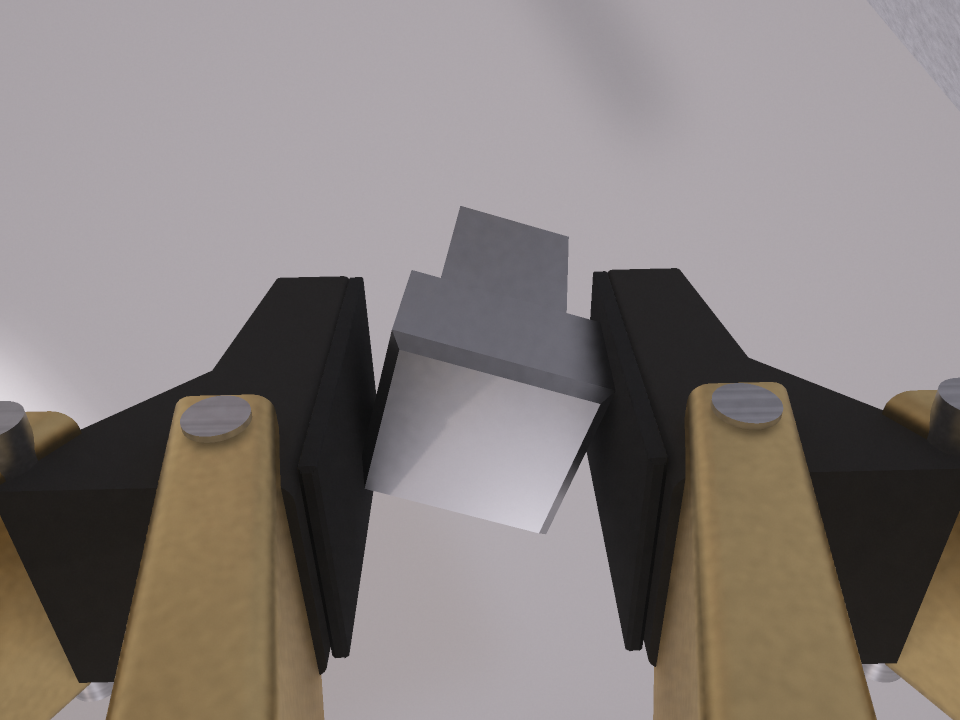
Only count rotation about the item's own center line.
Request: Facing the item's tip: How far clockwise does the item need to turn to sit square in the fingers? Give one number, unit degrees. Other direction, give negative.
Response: +16

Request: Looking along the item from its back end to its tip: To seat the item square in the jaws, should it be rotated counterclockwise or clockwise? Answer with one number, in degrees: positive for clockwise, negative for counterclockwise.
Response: -16
